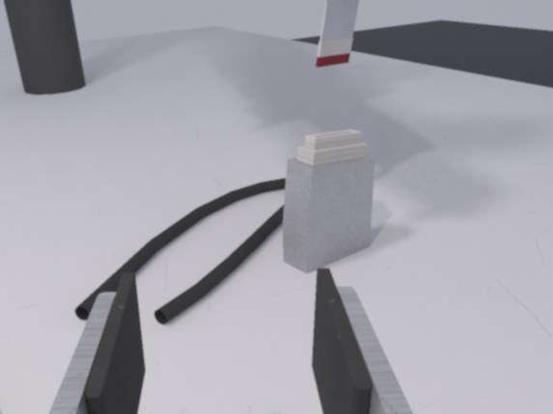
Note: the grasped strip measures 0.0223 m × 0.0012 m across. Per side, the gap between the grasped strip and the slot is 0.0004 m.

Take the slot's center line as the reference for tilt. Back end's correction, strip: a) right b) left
b
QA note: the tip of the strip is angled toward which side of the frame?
Left
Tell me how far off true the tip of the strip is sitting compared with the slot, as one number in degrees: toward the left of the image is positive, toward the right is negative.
3.9°
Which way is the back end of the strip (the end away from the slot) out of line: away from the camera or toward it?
Toward it
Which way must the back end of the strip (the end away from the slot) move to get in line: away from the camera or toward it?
Away from the camera
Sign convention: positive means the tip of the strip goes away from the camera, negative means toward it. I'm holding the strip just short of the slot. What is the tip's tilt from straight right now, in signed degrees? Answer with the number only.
5.0
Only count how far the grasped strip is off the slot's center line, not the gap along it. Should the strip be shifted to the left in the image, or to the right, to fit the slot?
It should be shifted to the right.
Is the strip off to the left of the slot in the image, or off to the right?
It's off to the left.
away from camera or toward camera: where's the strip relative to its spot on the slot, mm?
away from camera, 9.4 mm
